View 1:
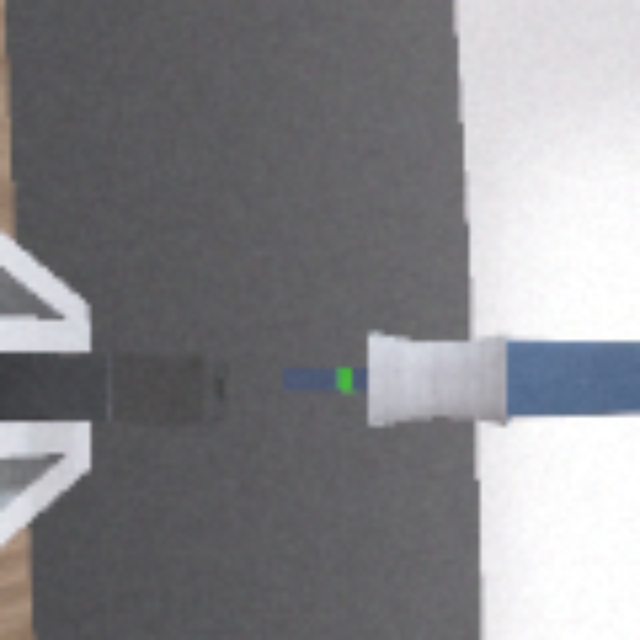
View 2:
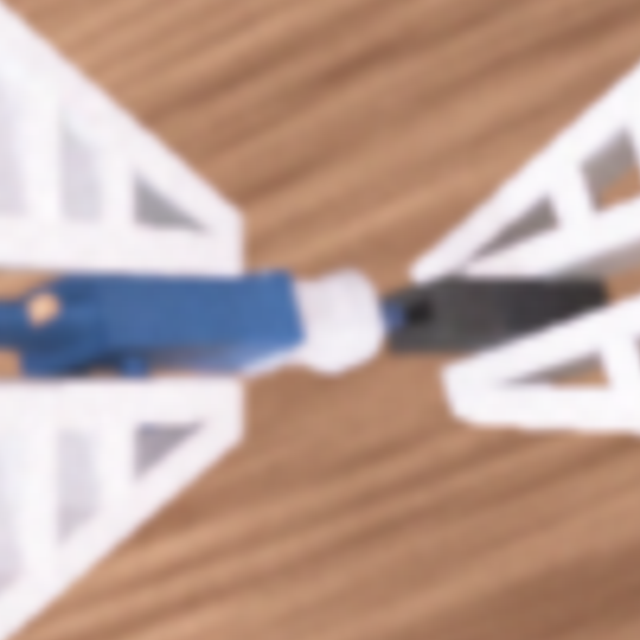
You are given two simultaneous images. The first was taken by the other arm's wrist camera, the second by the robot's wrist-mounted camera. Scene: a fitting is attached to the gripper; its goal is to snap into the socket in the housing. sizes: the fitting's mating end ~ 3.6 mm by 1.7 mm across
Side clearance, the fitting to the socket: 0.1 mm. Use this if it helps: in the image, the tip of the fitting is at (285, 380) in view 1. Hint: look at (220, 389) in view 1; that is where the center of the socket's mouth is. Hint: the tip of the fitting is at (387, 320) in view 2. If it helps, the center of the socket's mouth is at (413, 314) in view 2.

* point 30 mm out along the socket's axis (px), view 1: (597, 392)
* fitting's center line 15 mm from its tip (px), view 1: (475, 380)
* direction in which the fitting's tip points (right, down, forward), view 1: [-0.97, 0.00, 0.25]
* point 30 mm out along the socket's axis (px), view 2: (192, 311)
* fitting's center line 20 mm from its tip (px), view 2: (237, 322)
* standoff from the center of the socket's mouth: 5 mm
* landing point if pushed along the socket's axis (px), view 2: (423, 320)
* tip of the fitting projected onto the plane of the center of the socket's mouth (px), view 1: (218, 379)
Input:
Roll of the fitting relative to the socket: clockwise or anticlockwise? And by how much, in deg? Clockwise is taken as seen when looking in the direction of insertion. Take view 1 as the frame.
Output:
Unclear from this view: probably between 8° clockwise and 33° anticlockwise. A closer look or another angle would help.
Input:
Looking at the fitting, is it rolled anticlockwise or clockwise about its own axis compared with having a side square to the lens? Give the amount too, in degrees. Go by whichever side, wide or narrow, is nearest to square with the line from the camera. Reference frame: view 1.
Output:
Can't tell exactly from this view: probably between 20° clockwise and 35° anticlockwise. A closer look or another angle would help.
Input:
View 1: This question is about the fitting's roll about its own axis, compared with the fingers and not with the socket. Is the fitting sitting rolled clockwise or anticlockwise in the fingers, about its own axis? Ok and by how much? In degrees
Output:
Hard to tell from this view: probably between 6° anticlockwise and 48° anticlockwise. A closer look or another angle would help.
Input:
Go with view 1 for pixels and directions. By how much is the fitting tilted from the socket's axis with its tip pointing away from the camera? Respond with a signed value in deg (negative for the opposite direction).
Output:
-1
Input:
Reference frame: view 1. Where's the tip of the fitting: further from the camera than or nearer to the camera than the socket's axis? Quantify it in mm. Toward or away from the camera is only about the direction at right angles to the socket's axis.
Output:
1 mm nearer
